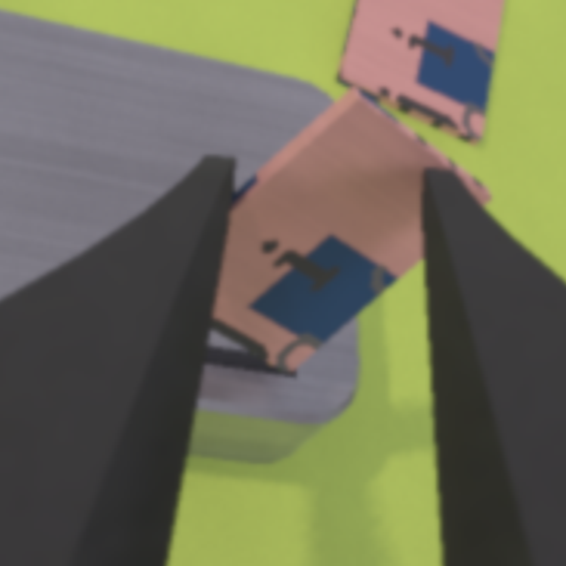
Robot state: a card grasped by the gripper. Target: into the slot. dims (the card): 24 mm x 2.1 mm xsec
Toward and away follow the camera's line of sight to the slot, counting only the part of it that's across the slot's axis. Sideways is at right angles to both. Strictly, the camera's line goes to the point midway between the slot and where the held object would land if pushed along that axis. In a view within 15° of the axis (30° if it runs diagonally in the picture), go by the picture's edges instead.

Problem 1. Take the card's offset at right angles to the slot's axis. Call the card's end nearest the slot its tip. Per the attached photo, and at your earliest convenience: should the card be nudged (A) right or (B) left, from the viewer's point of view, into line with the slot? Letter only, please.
A

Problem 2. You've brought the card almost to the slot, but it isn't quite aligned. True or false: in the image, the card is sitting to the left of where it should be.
True

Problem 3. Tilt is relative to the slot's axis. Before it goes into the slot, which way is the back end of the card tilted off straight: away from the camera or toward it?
The back end is tilted 35° away from the camera.

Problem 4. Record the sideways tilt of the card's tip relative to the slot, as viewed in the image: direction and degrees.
Left, 4°

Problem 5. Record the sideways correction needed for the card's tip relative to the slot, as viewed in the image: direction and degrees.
Right, 4°

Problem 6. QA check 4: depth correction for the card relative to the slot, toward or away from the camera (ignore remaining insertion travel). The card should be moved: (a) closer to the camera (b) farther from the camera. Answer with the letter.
b
